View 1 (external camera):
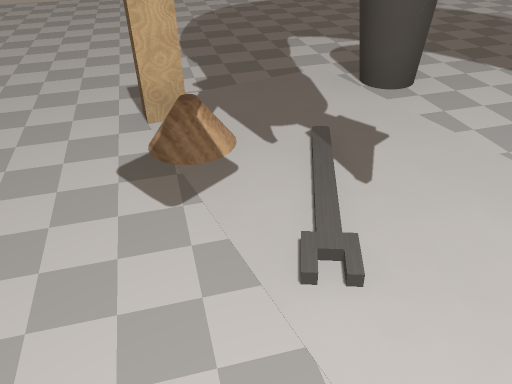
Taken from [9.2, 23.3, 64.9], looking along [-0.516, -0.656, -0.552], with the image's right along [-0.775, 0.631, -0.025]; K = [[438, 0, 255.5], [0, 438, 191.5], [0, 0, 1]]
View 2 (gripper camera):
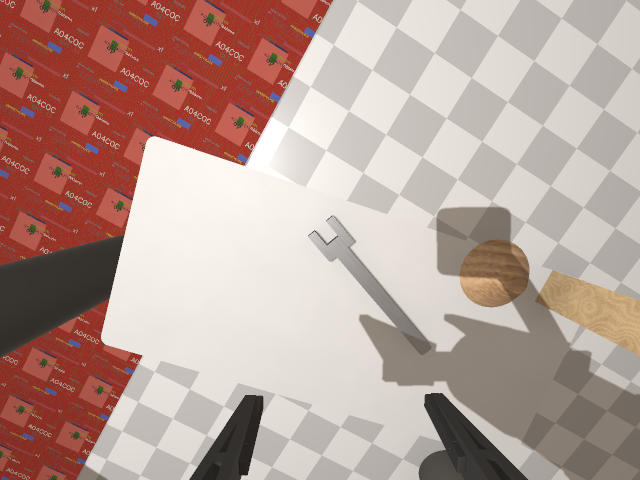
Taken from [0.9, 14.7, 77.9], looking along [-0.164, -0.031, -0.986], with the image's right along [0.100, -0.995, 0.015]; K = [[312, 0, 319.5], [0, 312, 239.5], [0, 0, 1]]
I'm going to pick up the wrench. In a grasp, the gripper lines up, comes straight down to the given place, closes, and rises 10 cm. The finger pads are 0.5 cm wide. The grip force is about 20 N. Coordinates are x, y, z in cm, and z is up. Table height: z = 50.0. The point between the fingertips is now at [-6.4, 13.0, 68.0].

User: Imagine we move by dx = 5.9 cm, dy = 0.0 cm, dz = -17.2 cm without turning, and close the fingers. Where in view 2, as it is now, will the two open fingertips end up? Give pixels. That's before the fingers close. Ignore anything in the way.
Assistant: [300, 206] and [366, 205]

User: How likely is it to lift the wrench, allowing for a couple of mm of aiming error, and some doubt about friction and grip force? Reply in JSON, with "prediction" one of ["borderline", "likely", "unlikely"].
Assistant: {"prediction": "unlikely"}
